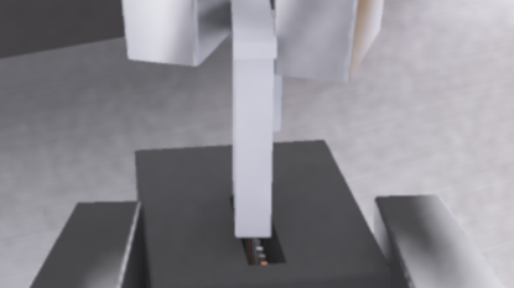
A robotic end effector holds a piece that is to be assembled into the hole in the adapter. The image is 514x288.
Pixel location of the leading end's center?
(250, 204)

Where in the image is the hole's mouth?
(256, 228)

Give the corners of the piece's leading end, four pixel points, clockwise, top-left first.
(232, 174), (263, 174), (270, 238), (235, 238)

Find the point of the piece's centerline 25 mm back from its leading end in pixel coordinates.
(252, 28)

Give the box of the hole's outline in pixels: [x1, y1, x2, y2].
[228, 194, 286, 265]

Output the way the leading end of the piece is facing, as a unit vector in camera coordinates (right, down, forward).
[0.00, 0.87, 0.49]

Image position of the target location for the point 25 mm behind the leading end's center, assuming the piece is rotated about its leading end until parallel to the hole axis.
(251, 28)

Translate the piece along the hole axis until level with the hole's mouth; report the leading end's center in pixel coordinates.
(250, 219)

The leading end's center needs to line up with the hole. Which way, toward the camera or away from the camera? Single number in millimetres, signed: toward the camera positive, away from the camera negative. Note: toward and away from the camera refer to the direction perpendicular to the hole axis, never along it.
2

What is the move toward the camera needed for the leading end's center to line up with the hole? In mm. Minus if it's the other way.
2

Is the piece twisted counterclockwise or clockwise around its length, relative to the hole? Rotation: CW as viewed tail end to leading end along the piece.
clockwise

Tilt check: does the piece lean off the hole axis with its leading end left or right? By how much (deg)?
0 deg

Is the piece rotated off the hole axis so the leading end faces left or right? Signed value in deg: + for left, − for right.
0

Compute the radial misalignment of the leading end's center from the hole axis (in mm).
2 mm
